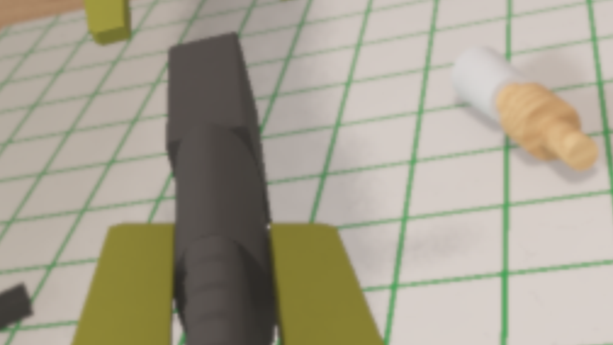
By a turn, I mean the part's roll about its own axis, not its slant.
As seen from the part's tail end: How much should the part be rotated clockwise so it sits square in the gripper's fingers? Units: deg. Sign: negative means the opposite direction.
14
